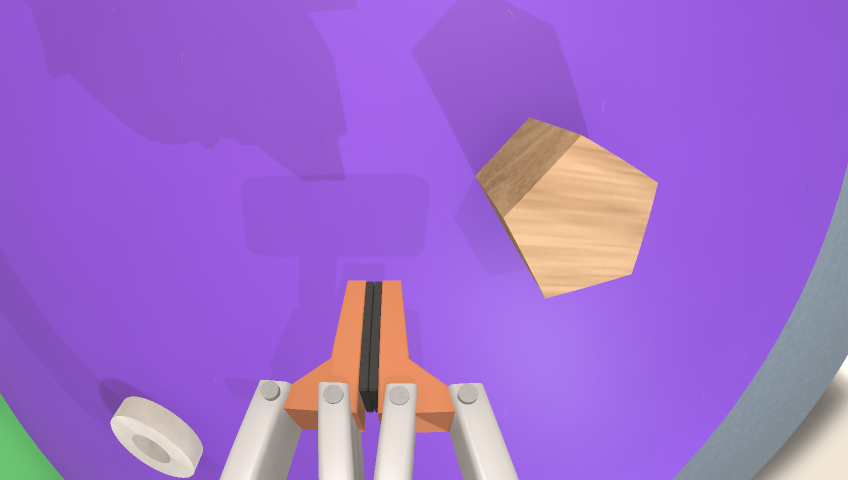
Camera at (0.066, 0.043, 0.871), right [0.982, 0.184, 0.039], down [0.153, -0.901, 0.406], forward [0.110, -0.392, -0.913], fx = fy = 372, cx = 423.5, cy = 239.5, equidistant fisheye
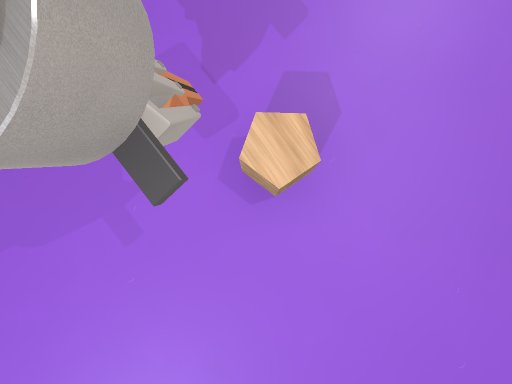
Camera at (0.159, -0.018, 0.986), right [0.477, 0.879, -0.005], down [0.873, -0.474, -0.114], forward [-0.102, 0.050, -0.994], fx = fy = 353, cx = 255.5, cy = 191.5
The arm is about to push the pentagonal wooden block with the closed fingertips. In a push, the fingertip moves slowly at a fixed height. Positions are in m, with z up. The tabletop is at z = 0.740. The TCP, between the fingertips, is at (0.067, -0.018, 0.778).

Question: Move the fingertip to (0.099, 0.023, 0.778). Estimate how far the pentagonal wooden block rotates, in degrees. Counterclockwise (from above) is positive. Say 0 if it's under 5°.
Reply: -26

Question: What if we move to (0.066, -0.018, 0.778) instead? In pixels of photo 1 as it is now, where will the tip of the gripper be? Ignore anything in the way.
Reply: (372, 297)

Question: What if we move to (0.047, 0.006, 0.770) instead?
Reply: (321, 203)

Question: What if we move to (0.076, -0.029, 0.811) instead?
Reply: (397, 413)

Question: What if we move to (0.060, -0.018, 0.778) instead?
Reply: (351, 294)
